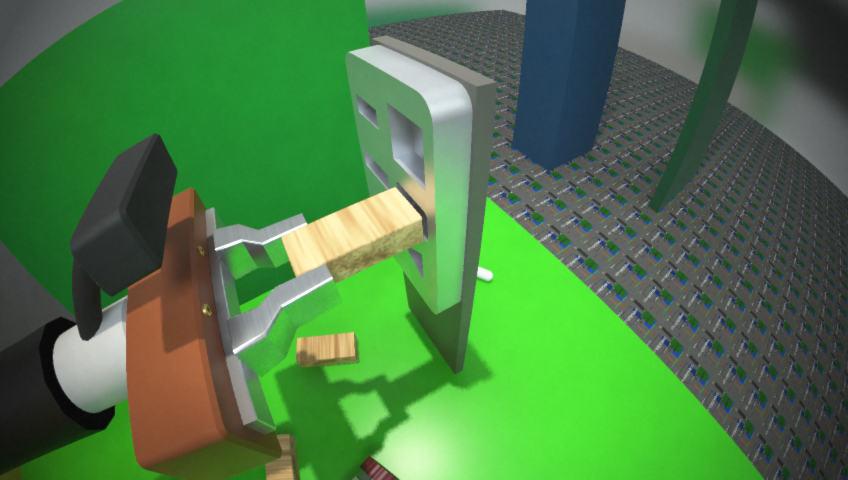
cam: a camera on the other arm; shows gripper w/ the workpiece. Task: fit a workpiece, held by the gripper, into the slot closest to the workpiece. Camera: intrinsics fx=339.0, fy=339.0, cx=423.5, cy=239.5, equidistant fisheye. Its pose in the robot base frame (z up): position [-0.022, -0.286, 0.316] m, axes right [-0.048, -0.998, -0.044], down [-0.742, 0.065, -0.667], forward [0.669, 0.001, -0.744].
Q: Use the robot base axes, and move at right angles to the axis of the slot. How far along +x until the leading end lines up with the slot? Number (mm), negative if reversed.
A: -0.2
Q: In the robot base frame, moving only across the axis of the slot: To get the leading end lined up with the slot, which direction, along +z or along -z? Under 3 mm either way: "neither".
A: neither
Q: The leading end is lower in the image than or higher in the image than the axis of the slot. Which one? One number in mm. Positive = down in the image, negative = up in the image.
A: 0.4
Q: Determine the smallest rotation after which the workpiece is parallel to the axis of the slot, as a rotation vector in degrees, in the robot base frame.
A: [0, 0, 0]
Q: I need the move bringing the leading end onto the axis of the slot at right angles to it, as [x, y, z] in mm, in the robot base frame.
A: [-0.2, -0.1, 0.7]
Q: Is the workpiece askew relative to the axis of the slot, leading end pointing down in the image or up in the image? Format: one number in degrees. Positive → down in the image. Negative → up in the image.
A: 0
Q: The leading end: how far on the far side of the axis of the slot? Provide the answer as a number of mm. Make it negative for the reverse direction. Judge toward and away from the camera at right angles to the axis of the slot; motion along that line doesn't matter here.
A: 0.6
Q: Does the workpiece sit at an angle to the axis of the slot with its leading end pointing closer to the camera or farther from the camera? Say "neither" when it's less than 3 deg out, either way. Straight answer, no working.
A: neither
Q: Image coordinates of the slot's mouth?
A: [412, 211]
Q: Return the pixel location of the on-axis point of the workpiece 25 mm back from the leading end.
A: [361, 235]
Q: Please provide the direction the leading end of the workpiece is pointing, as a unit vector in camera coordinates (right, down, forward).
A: [0.86, -0.41, 0.31]
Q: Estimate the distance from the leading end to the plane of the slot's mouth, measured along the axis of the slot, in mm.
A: 1.5
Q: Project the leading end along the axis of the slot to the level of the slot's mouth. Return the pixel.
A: [411, 212]
